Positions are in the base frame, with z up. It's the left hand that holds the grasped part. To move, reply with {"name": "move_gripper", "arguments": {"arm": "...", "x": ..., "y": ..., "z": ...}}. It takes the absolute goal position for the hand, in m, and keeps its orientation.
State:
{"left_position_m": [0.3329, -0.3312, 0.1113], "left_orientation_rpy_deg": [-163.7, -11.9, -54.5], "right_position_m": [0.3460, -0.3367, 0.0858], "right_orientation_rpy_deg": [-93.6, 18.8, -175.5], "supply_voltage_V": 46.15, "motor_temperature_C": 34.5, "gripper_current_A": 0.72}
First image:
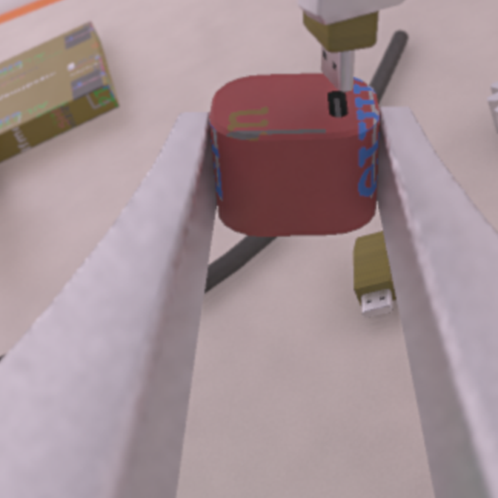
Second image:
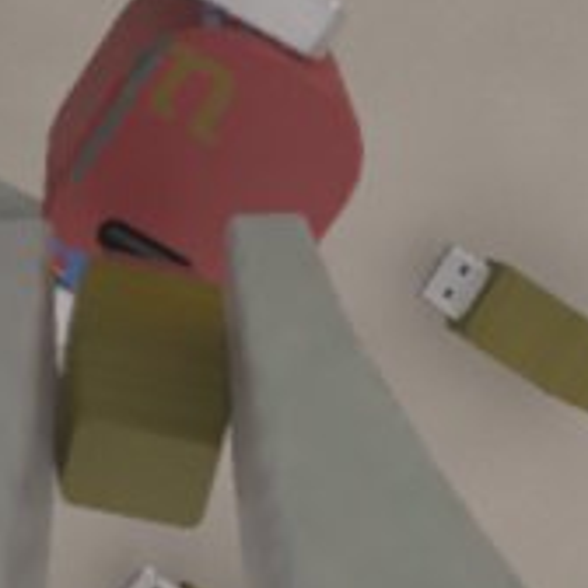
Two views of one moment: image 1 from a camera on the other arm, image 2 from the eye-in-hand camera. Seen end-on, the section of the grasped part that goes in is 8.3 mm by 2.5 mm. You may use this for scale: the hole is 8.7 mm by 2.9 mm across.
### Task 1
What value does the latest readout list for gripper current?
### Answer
0.72 A
